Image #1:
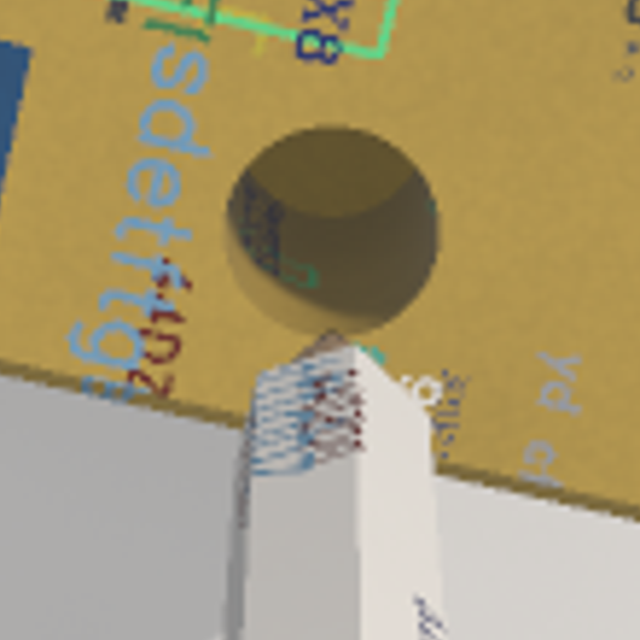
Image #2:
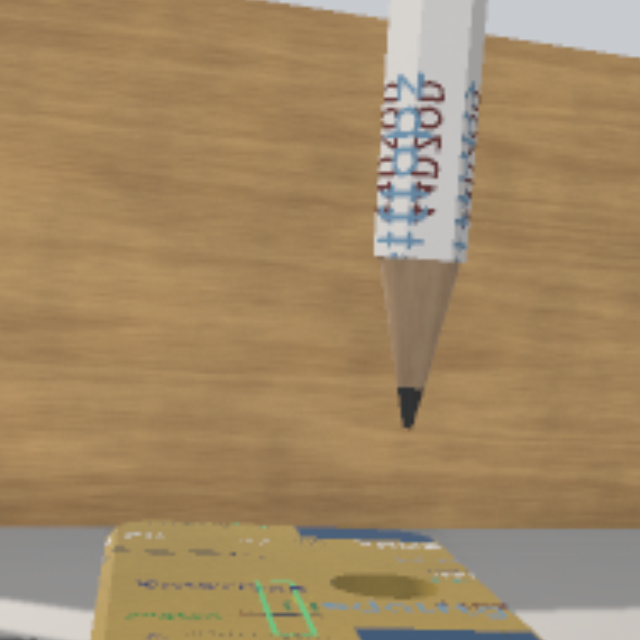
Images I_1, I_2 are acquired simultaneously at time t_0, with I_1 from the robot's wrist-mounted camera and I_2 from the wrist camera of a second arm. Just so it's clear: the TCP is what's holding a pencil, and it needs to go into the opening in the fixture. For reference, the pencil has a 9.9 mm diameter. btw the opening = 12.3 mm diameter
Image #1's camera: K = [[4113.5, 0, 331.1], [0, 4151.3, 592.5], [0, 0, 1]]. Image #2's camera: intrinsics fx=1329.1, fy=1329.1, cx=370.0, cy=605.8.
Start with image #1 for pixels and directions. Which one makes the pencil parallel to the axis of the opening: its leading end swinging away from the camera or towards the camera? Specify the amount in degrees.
0.2° towards

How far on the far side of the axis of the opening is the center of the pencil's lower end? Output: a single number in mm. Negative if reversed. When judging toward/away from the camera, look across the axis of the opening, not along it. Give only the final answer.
1.2

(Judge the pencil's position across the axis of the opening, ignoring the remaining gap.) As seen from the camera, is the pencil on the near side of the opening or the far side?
far
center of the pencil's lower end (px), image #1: [331, 339]
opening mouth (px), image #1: [331, 233]
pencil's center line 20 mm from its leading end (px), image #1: [331, 456]
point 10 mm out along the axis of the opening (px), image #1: [331, 280]
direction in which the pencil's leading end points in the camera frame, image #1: [0.00, -0.34, 0.94]
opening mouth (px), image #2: [385, 585]
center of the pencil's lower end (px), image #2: [407, 428]
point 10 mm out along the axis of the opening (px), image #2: [392, 495]
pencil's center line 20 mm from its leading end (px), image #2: [421, 234]
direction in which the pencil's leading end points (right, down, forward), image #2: [-0.07, 0.97, 0.23]
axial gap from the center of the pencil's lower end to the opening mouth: 17.3 mm
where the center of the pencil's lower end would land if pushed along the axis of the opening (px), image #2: [395, 585]
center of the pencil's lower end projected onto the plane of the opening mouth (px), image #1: [331, 252]
